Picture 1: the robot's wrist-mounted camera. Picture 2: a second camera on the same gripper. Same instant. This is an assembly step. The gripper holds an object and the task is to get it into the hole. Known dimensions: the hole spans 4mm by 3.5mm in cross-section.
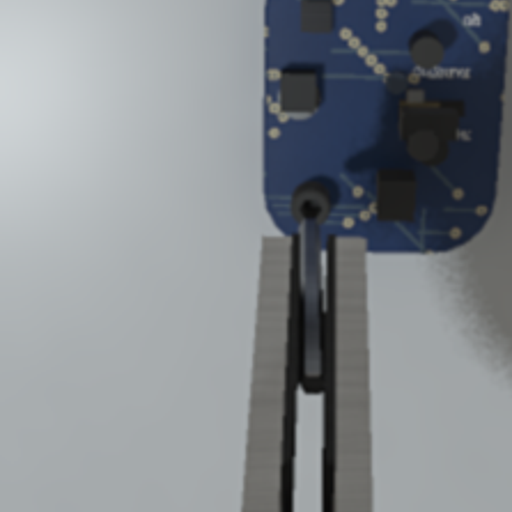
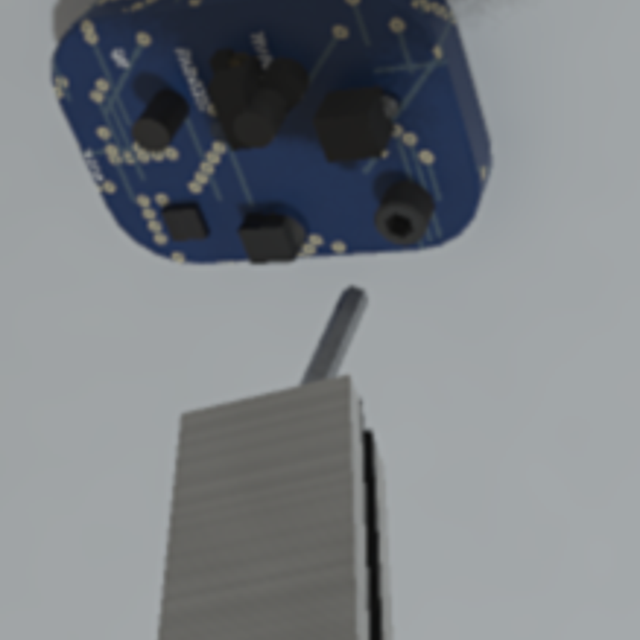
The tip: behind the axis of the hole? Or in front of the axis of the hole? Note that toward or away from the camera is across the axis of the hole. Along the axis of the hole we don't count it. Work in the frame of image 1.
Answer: in front
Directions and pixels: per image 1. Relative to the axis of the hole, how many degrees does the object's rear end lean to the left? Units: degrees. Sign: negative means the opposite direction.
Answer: -1
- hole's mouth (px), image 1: (310, 209)
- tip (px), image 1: (309, 227)
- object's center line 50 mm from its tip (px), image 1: (312, 379)
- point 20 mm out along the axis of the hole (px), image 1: (309, 253)
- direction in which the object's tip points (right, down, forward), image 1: [0.00, -0.38, 0.93]
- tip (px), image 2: (355, 295)
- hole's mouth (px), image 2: (399, 225)
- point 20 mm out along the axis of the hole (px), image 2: (356, 327)
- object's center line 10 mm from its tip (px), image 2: (332, 348)
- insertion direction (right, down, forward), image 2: [0.31, -0.68, 0.67]
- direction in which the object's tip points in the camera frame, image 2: [0.31, -0.66, 0.68]
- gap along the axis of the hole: 14 mm
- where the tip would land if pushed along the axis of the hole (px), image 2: (385, 227)
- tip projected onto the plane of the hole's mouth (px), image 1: (310, 198)
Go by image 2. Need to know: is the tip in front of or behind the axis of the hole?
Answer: behind
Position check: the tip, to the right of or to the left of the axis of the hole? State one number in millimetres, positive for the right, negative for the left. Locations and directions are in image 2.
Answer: -2
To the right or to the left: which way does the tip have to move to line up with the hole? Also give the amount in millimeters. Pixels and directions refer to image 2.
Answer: right, 2 mm
